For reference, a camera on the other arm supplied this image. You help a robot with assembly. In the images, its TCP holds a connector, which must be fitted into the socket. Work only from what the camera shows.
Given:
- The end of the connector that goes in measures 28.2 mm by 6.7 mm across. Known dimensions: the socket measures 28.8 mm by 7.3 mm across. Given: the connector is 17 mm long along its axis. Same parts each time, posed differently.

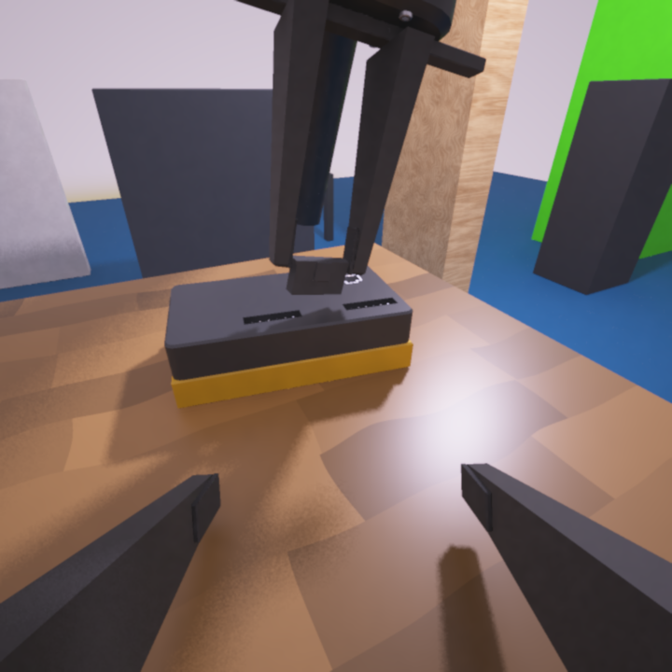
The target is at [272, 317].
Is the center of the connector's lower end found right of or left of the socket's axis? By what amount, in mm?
Right, 21.4 mm
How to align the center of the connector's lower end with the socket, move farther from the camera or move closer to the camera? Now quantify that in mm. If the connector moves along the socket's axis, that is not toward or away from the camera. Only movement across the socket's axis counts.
Closer, 6.0 mm
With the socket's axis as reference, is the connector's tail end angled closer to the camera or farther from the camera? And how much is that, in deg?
Farther, 3°
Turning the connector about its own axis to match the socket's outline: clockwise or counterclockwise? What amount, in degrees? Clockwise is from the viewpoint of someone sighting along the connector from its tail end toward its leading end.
Clockwise, 12°
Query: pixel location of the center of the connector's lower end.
[314, 292]

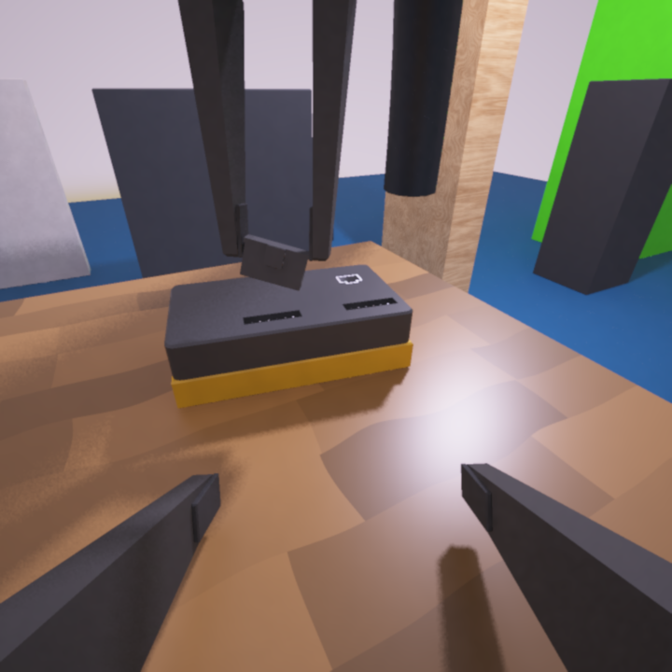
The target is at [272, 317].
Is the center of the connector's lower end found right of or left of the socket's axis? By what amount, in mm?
Right, 0.7 mm
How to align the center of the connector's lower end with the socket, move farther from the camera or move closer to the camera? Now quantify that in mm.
Farther, 2.5 mm
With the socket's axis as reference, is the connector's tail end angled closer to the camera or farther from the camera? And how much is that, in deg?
Farther, 3°
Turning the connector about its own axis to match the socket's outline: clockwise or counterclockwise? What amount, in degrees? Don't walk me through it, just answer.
Counterclockwise, 22°
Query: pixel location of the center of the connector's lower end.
[271, 280]

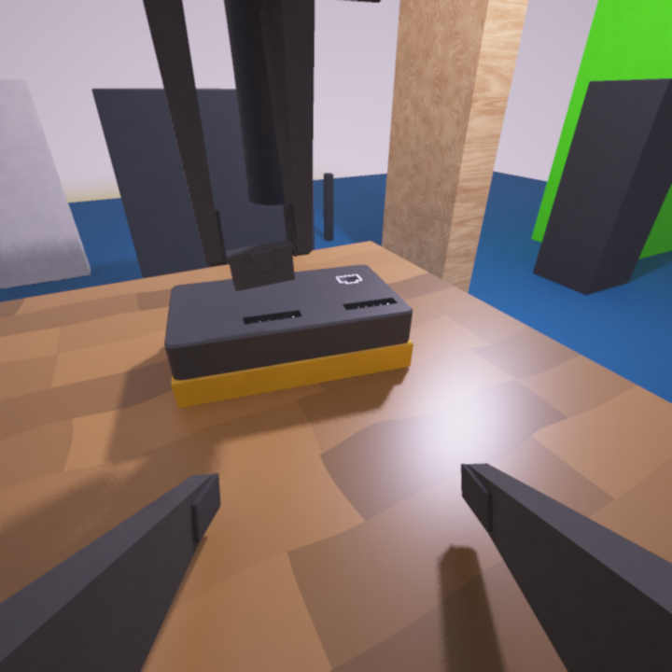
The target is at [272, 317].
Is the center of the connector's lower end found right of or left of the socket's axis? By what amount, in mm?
Left, 2.4 mm
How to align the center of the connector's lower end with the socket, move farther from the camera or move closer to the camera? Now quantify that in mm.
Farther, 0.3 mm
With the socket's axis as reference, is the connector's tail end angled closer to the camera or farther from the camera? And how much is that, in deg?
Closer, 5°
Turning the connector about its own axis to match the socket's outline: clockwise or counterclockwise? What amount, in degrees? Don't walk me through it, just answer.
Clockwise, 3°
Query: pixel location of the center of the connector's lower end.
[264, 282]

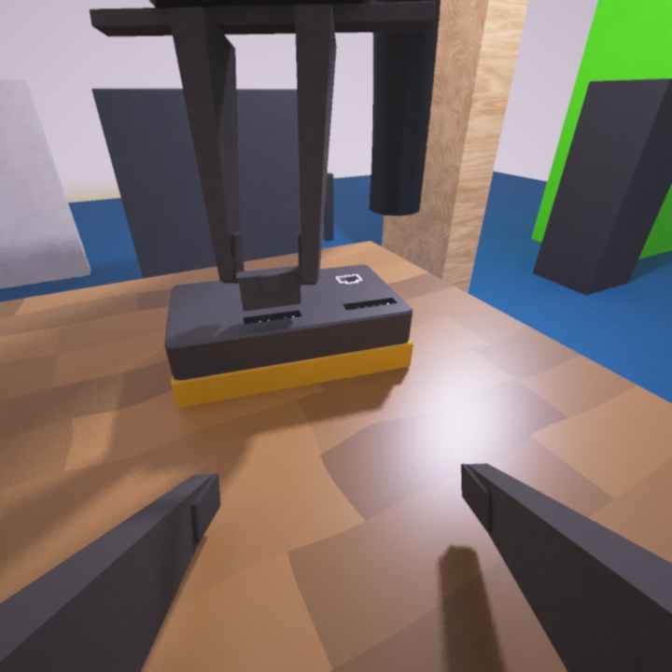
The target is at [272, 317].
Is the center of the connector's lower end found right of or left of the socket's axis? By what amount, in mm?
0.0 mm
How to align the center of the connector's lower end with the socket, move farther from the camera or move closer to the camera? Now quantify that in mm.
0.0 mm
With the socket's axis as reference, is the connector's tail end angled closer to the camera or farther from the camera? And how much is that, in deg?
0°
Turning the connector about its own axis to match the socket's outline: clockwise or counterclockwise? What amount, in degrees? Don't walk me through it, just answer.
0°
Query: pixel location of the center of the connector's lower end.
[271, 304]

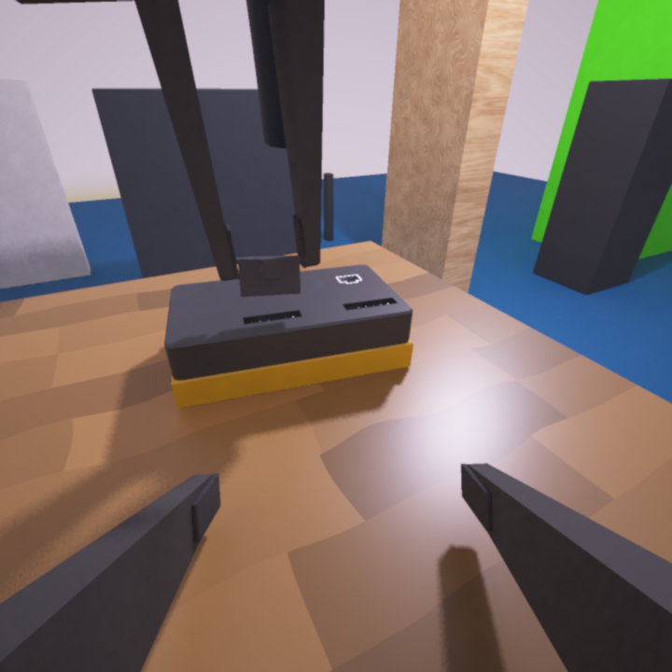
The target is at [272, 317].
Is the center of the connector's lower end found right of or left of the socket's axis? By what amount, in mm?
Left, 0.1 mm
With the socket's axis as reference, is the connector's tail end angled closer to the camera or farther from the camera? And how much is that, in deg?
Farther, 11°
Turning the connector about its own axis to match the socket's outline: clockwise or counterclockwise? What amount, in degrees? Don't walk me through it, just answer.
Counterclockwise, 2°
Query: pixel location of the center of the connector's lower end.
[270, 293]

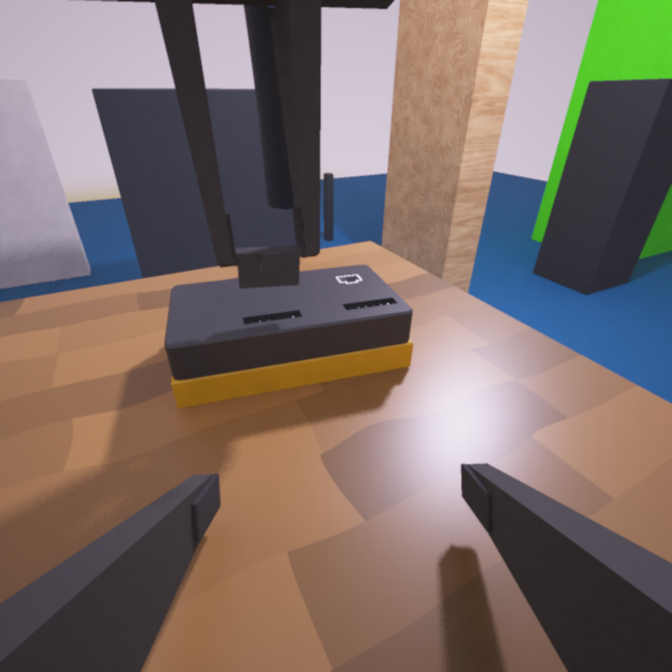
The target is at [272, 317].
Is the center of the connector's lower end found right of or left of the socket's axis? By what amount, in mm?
Left, 0.4 mm
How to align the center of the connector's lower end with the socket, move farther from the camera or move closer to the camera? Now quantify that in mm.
Closer, 2.9 mm
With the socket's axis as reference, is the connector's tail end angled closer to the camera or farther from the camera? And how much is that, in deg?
Closer, 3°
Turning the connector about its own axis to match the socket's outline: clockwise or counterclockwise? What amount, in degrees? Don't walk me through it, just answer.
0°
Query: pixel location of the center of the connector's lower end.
[268, 284]

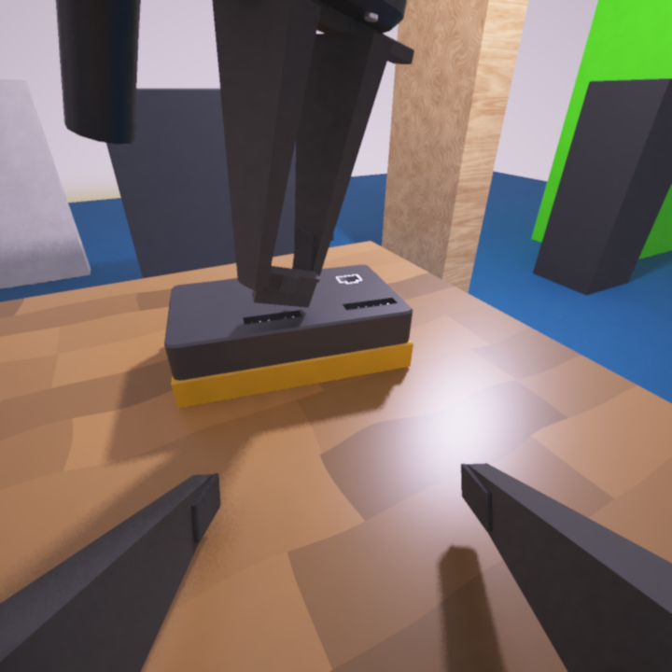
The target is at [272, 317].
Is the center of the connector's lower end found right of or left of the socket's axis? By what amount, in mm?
Right, 4.6 mm
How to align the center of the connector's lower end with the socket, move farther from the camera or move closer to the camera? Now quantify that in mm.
Closer, 3.6 mm
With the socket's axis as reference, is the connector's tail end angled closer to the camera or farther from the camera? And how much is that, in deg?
Closer, 7°
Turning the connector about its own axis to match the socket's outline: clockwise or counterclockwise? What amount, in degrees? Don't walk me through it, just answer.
Clockwise, 2°
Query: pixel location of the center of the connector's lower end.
[280, 301]

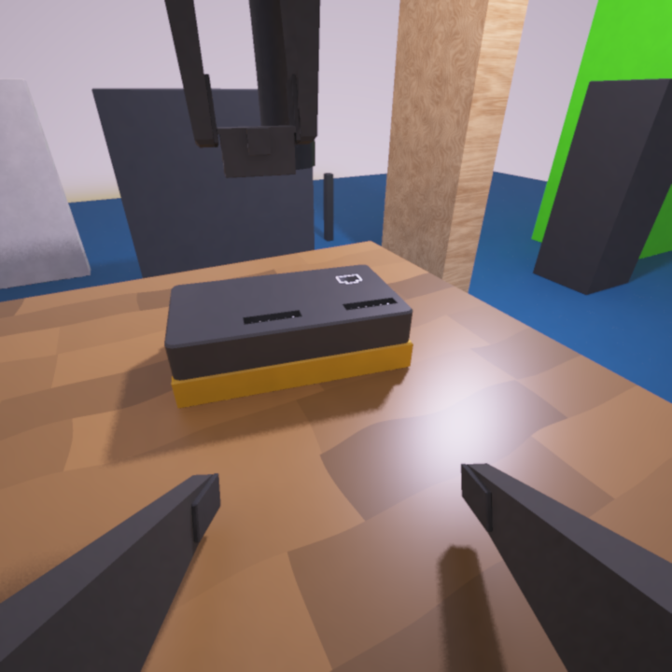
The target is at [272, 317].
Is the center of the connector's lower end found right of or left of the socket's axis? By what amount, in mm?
0.0 mm
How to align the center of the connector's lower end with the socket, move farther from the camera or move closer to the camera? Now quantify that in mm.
0.0 mm
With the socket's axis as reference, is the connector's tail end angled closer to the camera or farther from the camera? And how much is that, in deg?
0°
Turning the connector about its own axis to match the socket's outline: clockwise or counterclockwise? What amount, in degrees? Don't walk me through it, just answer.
0°
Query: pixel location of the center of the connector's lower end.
[260, 175]
